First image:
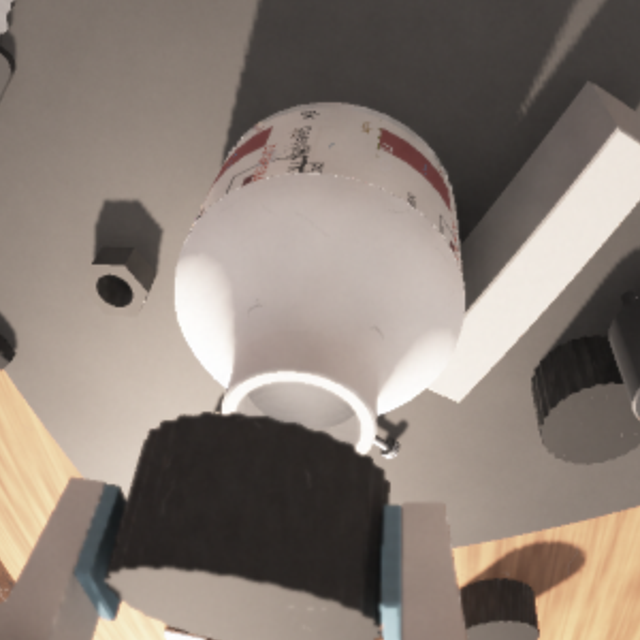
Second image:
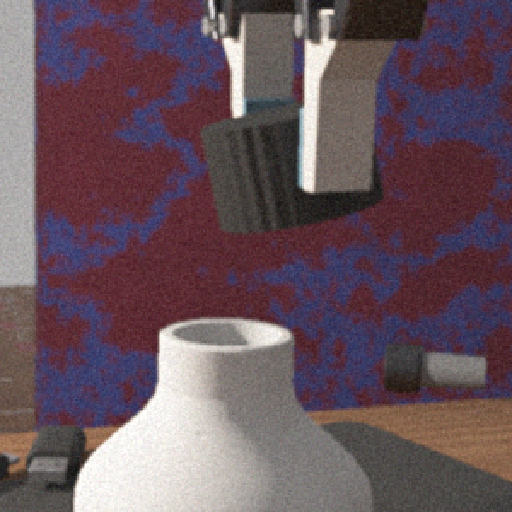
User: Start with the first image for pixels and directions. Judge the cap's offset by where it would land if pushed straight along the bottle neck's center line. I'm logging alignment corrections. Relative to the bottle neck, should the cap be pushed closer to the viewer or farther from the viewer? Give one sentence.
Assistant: It should be pushed farther from the viewer.

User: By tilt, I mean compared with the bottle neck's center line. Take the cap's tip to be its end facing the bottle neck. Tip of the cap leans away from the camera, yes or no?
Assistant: No

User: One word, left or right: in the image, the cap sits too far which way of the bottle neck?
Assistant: left

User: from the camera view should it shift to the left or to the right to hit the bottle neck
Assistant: to the right
